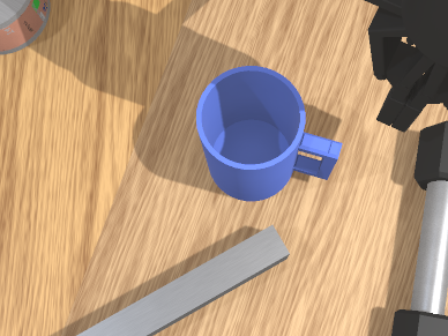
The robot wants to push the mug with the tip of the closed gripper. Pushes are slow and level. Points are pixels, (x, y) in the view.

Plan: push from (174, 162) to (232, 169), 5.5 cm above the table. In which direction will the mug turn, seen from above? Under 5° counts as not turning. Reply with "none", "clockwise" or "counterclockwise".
counterclockwise
